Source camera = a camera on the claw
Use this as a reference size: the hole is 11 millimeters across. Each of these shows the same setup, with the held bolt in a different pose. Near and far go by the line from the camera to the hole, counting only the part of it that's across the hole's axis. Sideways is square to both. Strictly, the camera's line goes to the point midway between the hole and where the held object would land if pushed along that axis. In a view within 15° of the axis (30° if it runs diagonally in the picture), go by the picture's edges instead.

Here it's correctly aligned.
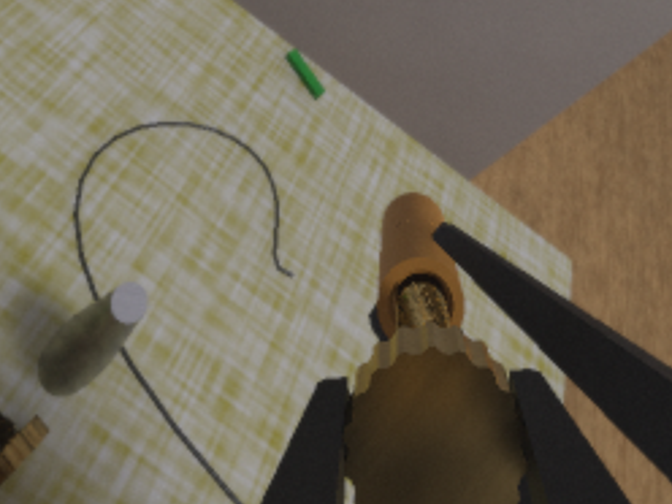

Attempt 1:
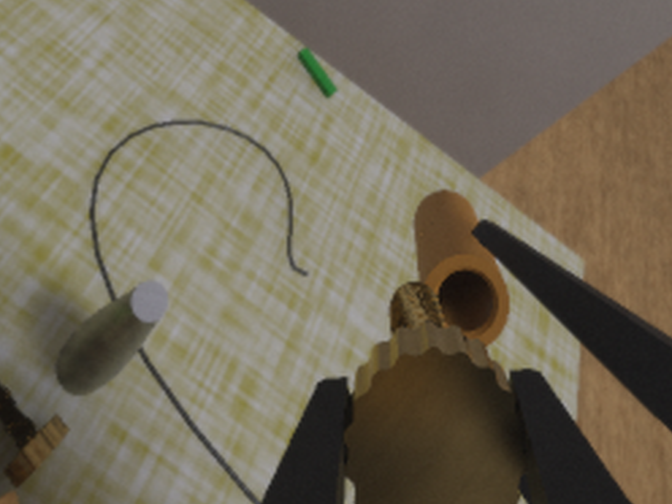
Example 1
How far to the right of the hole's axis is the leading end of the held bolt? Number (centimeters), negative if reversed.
-1.0

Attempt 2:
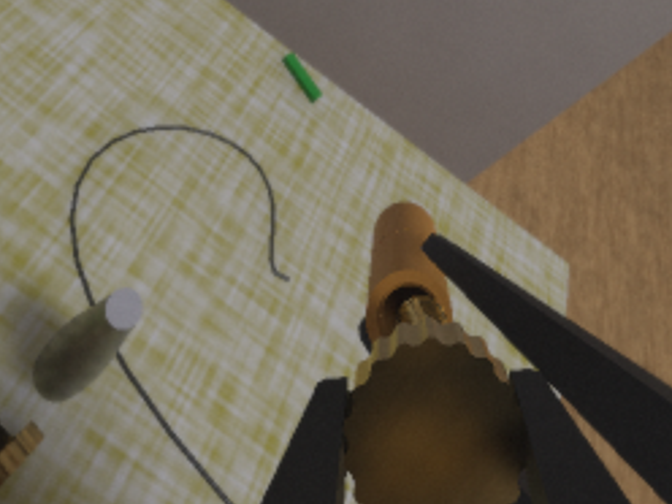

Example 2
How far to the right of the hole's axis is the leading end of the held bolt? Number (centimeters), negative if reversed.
0.2

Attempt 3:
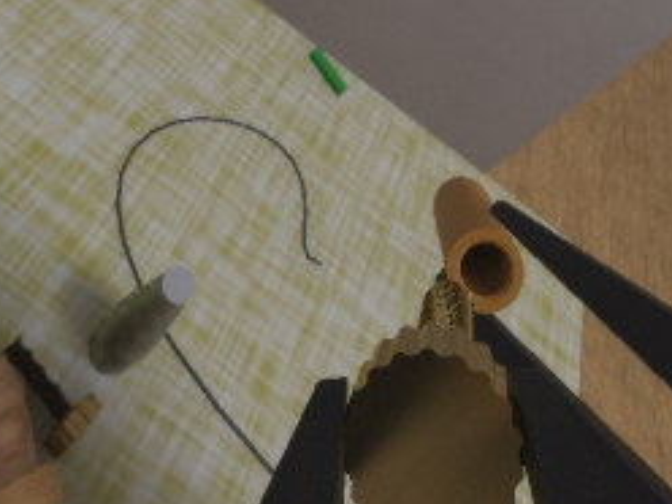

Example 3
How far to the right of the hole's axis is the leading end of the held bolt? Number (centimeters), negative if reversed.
-0.9

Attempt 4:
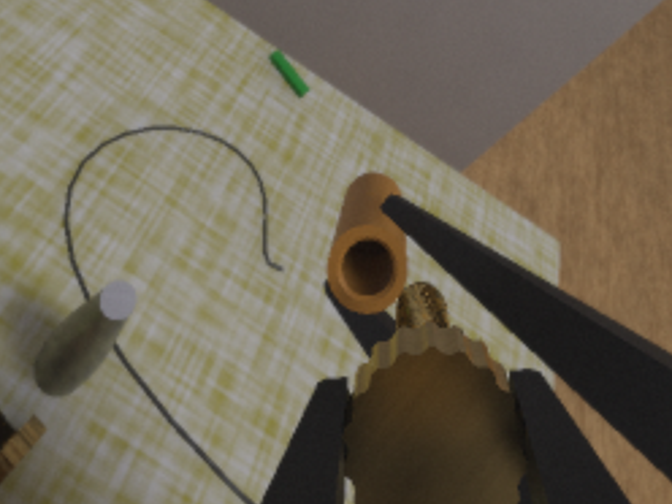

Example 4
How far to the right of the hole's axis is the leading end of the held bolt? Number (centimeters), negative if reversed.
1.1

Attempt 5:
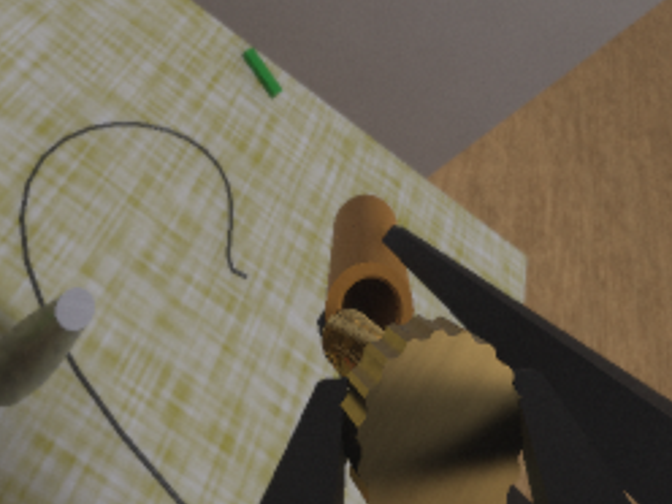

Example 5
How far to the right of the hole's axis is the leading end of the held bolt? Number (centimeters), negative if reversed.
-0.5

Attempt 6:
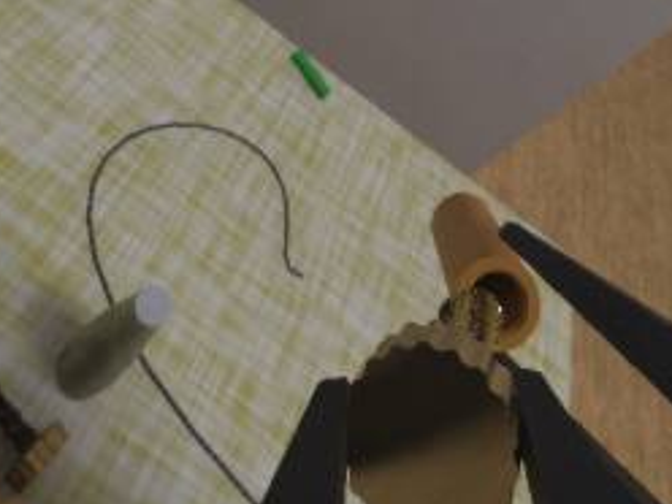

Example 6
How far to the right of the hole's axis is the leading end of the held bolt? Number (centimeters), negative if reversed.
-0.4

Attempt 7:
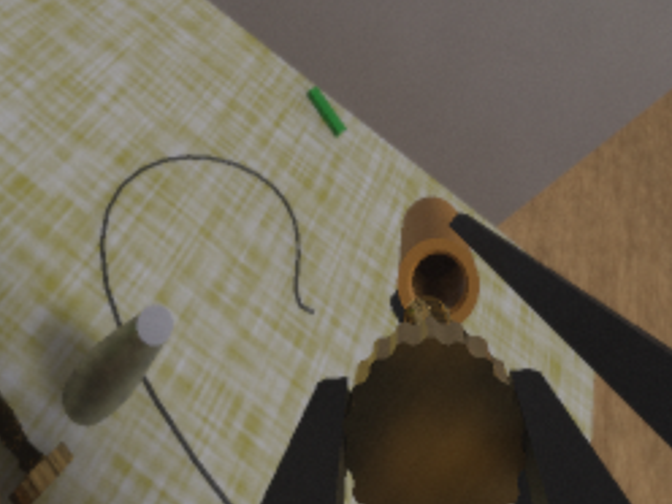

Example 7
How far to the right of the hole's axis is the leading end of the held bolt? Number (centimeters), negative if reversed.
-0.3
